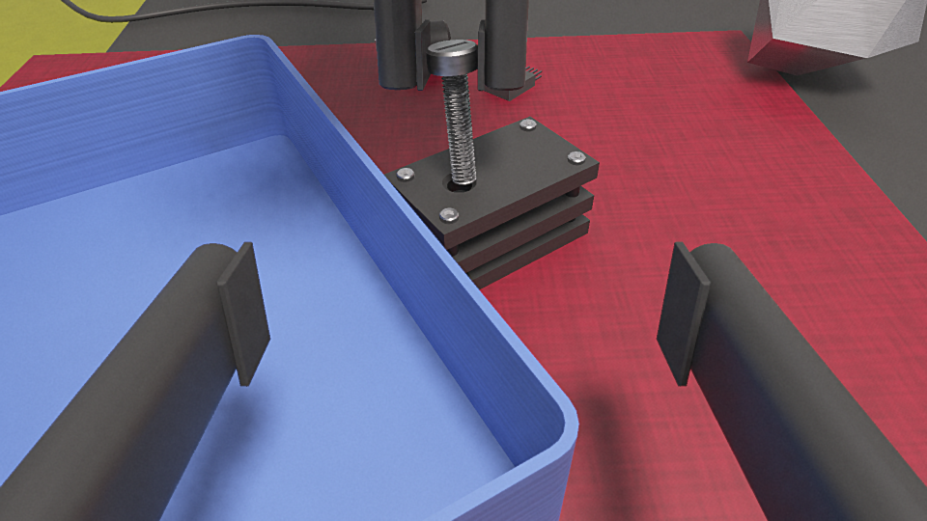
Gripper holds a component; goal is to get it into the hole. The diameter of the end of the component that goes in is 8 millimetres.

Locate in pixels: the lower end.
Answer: [464, 179]

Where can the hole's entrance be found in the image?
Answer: [459, 182]

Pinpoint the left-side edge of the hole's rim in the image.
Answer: [446, 182]

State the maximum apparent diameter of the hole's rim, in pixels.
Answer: 25 px

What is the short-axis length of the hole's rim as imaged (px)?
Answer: 15 px

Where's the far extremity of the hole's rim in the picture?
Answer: [459, 174]

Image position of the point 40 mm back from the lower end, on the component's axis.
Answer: [452, 53]

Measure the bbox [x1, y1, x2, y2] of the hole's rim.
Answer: [446, 174, 472, 189]

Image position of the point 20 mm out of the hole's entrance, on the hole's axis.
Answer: [457, 128]

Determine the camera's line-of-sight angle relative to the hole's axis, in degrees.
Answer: 53 deg

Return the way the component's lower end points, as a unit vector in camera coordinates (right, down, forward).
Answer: [0.09, 0.83, 0.55]

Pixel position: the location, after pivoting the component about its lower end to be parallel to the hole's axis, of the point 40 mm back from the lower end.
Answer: [462, 62]

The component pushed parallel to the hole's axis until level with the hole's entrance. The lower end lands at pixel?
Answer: [464, 181]

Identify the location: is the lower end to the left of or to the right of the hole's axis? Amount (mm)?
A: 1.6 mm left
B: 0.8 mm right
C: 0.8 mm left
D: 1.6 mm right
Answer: D

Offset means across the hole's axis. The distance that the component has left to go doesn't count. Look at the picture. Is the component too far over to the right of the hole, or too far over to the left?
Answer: right

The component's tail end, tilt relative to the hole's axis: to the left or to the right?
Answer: Left

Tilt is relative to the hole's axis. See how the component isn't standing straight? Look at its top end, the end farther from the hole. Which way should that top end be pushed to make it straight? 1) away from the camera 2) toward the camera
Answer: 2

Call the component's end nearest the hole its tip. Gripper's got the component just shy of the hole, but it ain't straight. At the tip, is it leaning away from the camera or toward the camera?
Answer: Toward
